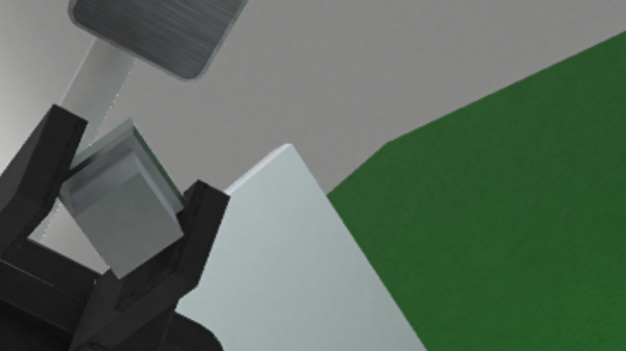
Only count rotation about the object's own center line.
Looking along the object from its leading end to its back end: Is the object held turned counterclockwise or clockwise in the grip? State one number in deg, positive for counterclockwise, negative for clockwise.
-26.8

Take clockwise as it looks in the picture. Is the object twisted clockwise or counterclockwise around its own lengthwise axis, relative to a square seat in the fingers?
clockwise

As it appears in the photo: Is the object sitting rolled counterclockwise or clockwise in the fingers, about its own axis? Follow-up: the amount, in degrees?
clockwise, 26.8 deg

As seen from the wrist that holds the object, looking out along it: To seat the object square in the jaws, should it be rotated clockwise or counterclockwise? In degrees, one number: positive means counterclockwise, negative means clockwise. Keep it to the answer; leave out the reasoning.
-26.8
